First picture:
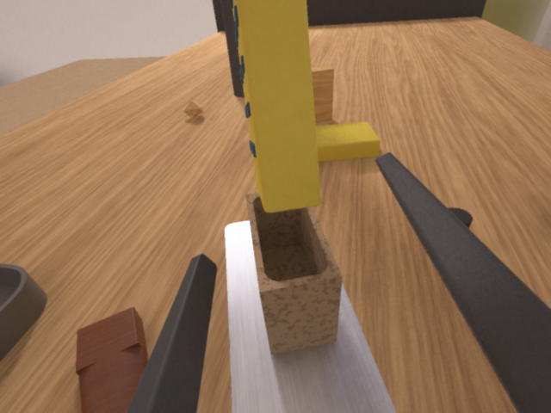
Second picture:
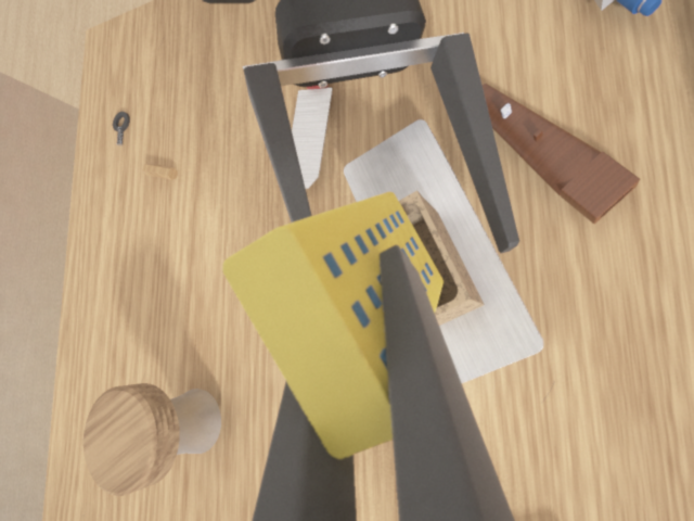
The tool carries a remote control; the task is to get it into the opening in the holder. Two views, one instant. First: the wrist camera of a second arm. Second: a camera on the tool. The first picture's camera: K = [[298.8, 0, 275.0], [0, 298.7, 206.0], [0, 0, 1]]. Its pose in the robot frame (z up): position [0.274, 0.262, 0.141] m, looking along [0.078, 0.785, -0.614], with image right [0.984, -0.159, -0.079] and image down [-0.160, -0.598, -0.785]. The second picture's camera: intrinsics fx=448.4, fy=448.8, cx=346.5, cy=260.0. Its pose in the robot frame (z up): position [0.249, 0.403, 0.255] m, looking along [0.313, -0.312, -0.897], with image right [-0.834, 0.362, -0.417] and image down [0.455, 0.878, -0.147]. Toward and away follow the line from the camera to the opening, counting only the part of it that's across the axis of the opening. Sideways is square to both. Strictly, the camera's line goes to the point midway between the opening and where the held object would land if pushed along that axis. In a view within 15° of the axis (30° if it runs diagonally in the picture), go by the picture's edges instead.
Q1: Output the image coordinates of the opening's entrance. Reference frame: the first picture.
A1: [285, 228]
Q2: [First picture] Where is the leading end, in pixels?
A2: [283, 192]
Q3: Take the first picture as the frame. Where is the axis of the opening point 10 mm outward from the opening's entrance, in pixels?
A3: [283, 209]
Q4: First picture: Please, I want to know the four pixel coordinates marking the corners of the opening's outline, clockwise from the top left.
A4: [251, 196], [299, 189], [331, 271], [266, 283]
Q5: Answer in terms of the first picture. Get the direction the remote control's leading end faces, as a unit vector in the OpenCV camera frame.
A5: [0.11, 0.96, 0.27]
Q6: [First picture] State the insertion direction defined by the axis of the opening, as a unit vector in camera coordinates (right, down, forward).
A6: [0.08, 0.79, 0.61]
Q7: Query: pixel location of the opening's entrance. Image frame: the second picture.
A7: [415, 256]
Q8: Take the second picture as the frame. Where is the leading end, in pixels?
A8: [401, 246]
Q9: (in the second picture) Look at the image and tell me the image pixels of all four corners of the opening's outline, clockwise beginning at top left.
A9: [373, 221], [414, 198], [462, 296], [416, 317]
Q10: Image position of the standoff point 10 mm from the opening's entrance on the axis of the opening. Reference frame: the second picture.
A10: [408, 253]
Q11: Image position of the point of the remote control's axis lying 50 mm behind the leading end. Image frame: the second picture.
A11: [376, 274]
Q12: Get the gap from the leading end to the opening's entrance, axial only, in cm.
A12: 1.87 cm
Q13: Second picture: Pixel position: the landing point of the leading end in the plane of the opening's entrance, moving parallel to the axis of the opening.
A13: [413, 253]
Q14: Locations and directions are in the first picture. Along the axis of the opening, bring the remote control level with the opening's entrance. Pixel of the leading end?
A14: [286, 231]
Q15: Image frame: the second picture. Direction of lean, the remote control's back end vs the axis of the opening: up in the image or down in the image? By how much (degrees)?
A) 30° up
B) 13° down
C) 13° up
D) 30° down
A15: B
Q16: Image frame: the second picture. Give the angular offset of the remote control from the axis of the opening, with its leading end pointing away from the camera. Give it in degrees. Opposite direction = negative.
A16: 18
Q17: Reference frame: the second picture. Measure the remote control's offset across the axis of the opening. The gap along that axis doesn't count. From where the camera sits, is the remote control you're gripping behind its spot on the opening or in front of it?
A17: Behind
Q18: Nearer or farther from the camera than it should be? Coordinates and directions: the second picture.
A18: farther
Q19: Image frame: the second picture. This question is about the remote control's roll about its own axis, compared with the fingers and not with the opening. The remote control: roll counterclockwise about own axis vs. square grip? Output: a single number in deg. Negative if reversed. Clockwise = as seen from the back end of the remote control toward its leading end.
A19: 0
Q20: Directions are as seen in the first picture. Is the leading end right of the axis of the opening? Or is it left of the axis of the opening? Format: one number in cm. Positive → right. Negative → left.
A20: 0.02
